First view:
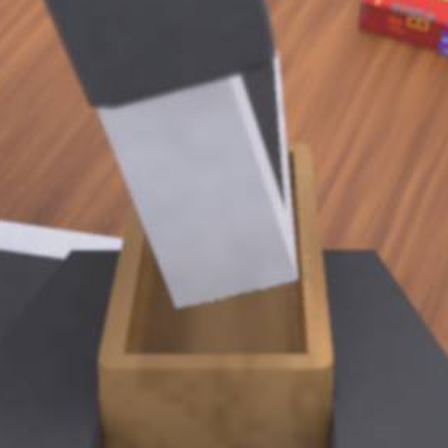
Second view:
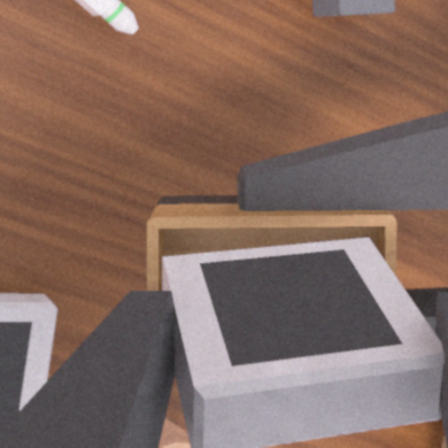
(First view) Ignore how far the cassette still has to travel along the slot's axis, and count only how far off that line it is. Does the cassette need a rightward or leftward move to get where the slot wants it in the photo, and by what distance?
Leftward, 1.8 mm

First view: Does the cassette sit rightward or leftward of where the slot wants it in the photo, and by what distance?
Rightward, 1.8 mm

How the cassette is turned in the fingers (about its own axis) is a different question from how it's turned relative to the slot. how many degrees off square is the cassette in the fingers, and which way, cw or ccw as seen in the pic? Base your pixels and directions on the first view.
3° cw

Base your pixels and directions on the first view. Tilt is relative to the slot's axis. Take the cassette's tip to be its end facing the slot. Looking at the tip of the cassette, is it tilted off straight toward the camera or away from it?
Away

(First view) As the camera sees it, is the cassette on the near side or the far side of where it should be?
the far side

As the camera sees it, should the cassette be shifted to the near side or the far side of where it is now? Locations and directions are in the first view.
the near side

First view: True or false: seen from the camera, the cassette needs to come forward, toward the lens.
True

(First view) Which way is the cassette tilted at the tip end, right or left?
Right
